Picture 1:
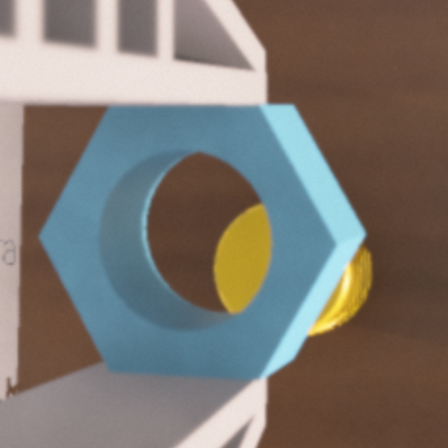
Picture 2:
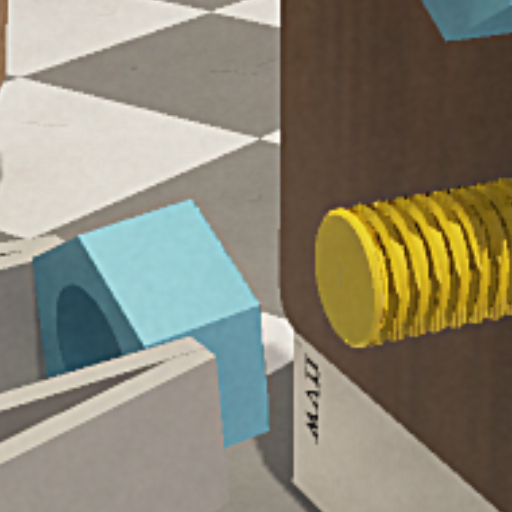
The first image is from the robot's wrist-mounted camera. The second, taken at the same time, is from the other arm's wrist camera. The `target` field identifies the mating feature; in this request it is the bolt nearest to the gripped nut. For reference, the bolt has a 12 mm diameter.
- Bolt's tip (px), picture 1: [280, 268]
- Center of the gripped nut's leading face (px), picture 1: [223, 229]
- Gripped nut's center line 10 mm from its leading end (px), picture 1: [184, 240]
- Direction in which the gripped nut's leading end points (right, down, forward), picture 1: [0.31, 0.00, 0.95]
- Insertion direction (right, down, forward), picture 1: [0.22, 0.11, 0.97]
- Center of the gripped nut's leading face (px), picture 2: [205, 322]
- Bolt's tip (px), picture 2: [343, 279]
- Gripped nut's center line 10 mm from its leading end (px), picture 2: [95, 361]
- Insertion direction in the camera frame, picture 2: [0.87, -0.12, 0.48]
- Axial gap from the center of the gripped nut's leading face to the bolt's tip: 0.0111 m
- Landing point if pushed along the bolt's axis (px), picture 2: [327, 297]
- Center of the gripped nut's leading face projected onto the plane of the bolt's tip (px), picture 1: [248, 234]

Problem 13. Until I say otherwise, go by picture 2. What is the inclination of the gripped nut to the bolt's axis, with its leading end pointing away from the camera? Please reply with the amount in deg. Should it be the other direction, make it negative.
3

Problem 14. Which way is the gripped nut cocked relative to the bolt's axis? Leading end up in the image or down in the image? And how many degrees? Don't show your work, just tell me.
Up, 8°

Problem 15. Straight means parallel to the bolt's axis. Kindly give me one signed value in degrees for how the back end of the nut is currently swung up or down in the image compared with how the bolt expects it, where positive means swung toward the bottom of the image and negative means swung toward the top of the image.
+8°

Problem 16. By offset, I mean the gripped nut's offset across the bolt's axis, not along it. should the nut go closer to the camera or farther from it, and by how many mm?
closer to the camera, 3.8 mm

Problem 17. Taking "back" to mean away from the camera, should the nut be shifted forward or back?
forward
